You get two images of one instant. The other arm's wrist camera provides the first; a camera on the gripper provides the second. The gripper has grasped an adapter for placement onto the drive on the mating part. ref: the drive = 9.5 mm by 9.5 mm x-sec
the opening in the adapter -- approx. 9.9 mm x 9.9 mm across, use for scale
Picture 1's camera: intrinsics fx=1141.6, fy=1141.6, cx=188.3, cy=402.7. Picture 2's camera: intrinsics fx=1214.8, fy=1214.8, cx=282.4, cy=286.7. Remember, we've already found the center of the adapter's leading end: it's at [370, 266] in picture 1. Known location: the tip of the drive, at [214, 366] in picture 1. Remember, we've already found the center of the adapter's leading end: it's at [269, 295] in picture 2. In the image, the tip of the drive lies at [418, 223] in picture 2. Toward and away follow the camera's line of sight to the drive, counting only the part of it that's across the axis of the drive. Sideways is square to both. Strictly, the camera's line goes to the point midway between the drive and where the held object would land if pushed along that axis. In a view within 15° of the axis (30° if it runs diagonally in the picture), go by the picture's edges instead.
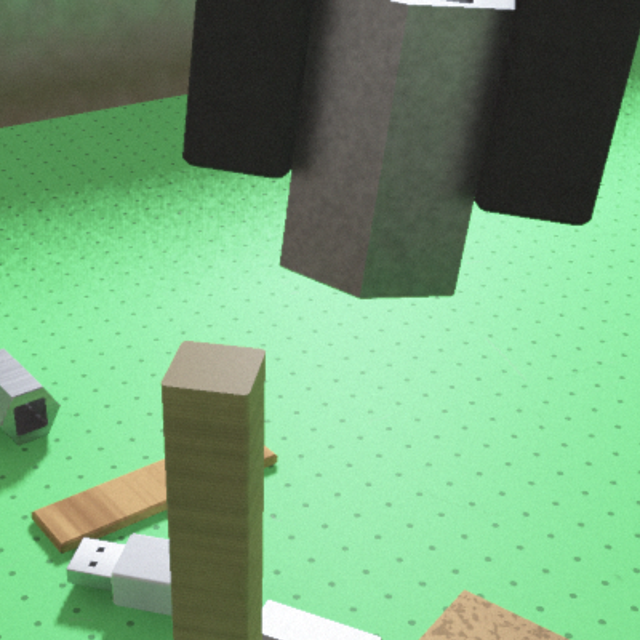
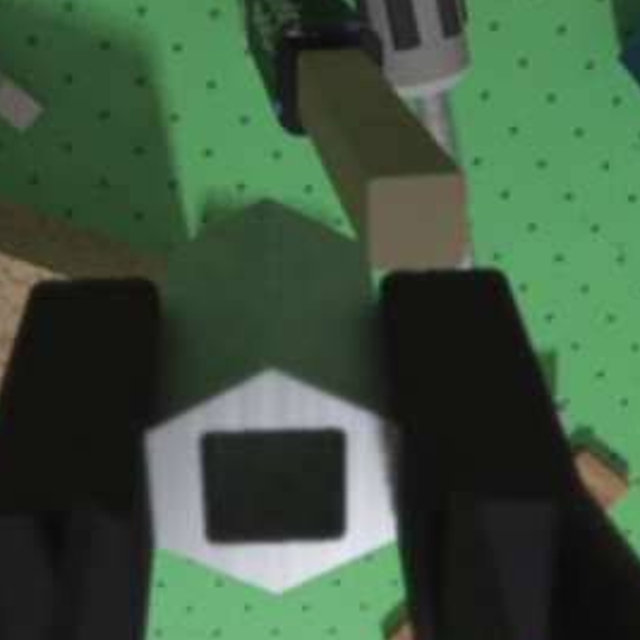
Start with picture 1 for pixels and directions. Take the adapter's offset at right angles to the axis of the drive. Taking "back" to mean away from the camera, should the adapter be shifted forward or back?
back

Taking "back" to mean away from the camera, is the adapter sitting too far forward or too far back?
too far forward

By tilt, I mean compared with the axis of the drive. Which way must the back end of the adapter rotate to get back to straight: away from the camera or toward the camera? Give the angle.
Toward the camera, 7°

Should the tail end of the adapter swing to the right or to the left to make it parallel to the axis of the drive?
Left

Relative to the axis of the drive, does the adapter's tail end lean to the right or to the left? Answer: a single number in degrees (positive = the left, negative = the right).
-6

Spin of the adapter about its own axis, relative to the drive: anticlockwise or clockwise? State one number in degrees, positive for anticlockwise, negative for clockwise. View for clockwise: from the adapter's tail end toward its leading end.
0

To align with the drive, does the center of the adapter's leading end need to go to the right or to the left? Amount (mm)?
Left, 15.7 mm
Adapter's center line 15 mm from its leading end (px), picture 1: [396, 113]
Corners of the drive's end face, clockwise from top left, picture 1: [182, 340], [266, 349], [248, 395], [159, 385]
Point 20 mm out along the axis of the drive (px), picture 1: [211, 191]
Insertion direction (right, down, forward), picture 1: [0.03, 0.83, 0.55]
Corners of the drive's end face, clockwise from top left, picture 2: [369, 178], [467, 173], [464, 265], [369, 271]
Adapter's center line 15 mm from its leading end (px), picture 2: [271, 396]
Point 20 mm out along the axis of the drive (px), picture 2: [468, 303]
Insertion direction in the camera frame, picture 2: [-0.10, -0.38, 0.92]
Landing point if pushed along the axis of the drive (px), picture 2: [256, 243]
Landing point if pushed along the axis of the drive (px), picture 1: [363, 377]

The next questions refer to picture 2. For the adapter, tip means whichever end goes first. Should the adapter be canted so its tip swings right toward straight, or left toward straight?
Left

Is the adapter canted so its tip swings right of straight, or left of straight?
Right
